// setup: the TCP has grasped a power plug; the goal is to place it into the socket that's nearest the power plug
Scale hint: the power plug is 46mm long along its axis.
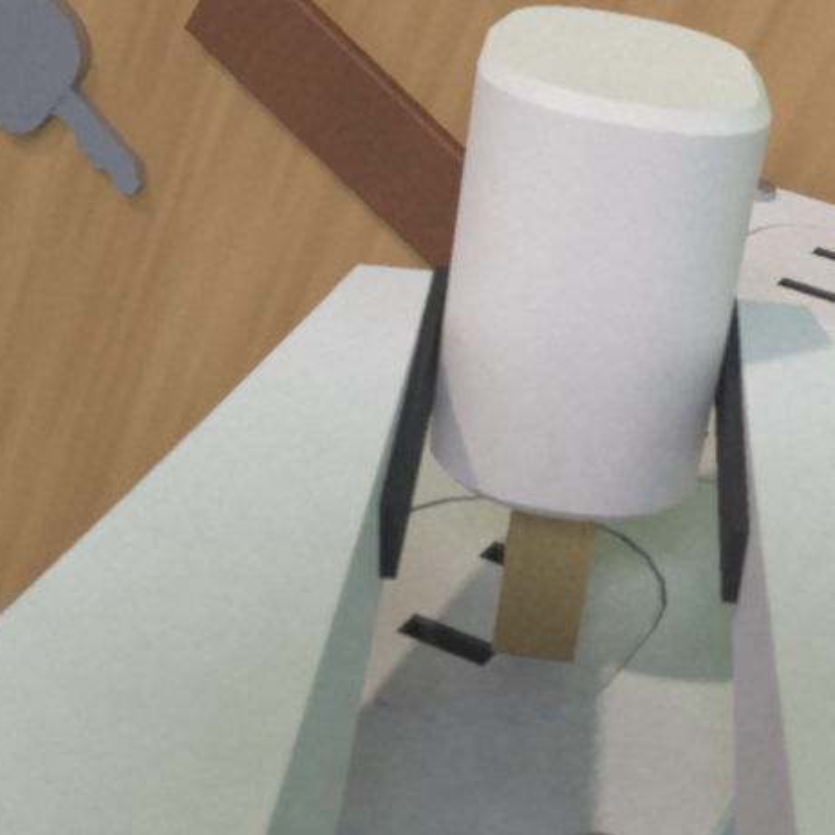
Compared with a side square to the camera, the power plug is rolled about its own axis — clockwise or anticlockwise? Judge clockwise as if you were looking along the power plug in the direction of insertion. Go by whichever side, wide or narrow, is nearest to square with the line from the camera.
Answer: Anticlockwise

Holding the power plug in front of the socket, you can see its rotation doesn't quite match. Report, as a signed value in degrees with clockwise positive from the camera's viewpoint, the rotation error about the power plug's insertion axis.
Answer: -25 degrees

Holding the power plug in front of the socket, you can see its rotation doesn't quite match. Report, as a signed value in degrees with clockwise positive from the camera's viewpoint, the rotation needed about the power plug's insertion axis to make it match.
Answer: +25 degrees

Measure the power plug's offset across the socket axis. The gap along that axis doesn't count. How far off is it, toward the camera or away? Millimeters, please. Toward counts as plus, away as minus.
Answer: +1 mm

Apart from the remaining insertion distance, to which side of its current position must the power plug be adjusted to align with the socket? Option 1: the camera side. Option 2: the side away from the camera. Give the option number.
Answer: 2

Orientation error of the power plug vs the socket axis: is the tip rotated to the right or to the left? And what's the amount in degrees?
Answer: Left, 1°

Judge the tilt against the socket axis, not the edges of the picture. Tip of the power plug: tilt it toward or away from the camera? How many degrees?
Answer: Away, 3°

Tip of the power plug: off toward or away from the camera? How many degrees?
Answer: Toward, 3°

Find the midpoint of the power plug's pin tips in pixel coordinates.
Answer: (536, 609)

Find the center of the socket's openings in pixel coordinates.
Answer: (489, 600)

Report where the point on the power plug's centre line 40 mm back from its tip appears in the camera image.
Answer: (616, 133)

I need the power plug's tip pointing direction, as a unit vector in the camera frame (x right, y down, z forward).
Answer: [-0.20, 0.90, 0.39]

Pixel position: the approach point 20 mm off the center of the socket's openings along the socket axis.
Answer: (517, 383)

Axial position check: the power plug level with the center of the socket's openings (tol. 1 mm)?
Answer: Yes

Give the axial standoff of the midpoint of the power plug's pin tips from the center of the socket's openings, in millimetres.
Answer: 1 mm

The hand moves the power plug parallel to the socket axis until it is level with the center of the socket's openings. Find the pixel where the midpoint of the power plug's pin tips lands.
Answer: (535, 615)

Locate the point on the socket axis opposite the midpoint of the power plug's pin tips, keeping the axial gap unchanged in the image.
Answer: (490, 594)

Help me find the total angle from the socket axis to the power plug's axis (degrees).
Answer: 3°
